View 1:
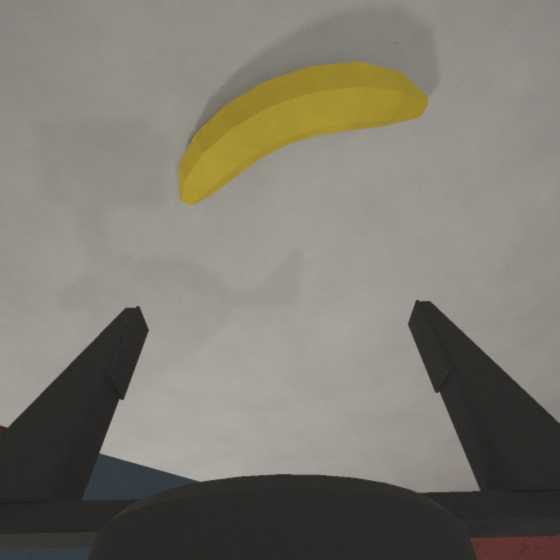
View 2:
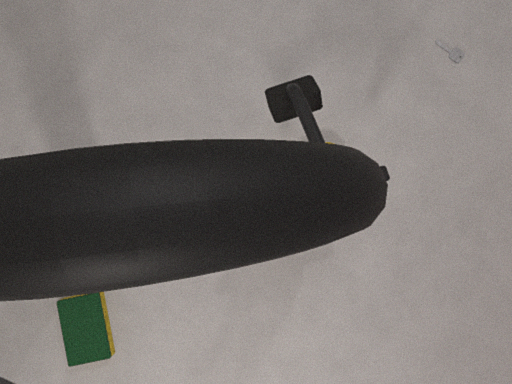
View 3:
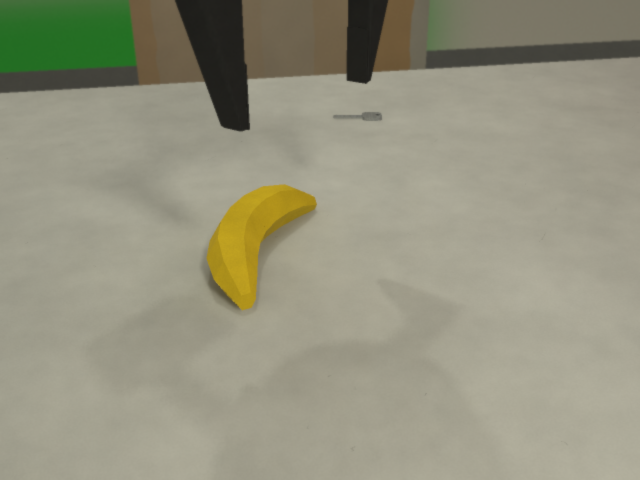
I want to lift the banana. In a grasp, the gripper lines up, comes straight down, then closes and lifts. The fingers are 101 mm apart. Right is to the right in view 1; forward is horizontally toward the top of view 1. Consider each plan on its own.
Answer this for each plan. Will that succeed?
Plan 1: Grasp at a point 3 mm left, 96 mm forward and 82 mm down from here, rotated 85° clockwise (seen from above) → No
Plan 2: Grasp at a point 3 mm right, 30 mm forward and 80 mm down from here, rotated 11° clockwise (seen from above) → No
